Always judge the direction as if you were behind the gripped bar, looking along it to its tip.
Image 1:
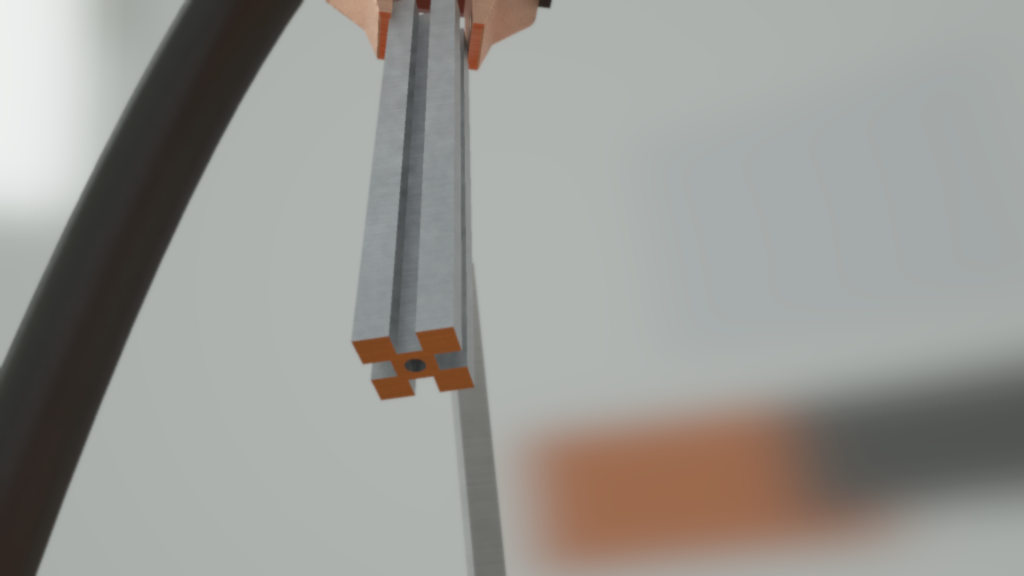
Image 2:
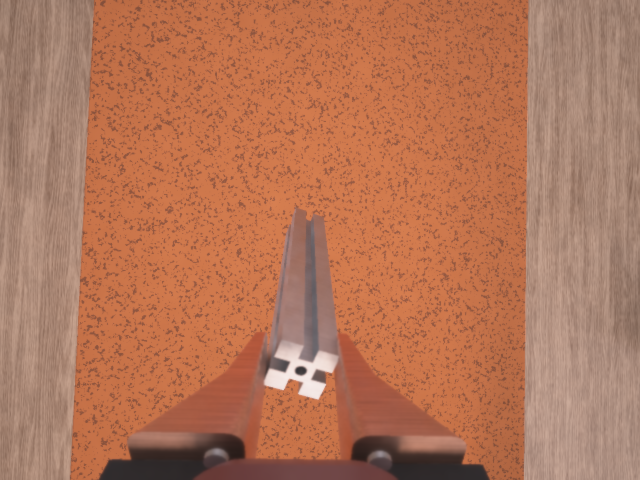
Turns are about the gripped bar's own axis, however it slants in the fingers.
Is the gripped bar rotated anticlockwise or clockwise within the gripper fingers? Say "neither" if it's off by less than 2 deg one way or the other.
clockwise
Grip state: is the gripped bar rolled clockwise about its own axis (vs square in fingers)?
yes
